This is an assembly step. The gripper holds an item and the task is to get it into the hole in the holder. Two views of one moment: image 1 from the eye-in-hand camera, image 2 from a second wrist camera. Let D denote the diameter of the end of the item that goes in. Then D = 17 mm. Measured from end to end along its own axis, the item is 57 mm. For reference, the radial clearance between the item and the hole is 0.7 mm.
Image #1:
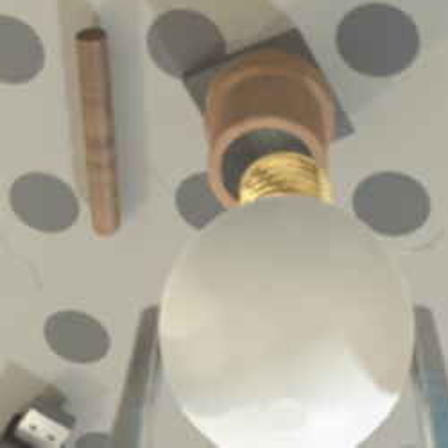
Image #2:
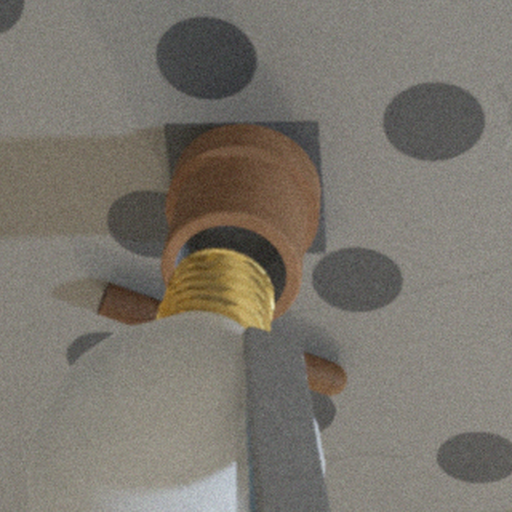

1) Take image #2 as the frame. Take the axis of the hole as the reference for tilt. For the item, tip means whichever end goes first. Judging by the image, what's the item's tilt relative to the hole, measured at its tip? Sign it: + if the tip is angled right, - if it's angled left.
2°

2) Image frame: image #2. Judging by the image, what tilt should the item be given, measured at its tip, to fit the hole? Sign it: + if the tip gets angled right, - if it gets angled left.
-2°

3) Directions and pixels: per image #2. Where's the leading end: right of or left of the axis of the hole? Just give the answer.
left

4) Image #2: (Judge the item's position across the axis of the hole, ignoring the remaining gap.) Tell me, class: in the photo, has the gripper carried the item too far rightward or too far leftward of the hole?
It has carried it too far leftward.

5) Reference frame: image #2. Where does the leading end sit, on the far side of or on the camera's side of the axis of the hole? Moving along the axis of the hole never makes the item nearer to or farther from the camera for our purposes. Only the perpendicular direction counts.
camera's side
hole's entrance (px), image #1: [267, 170]
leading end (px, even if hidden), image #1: [285, 191]
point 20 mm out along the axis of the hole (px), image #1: [265, 230]
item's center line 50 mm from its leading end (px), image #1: [287, 377]
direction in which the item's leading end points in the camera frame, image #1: [-0.01, -0.30, 0.95]
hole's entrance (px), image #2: [230, 273]
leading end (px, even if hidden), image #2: [221, 291]
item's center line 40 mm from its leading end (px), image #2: [174, 477]
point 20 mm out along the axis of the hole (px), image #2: [216, 352]
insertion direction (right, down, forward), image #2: [0.12, -0.41, 0.90]
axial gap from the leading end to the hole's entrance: 10 mm
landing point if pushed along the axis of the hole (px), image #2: [228, 254]
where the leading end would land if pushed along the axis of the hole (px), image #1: [285, 162]
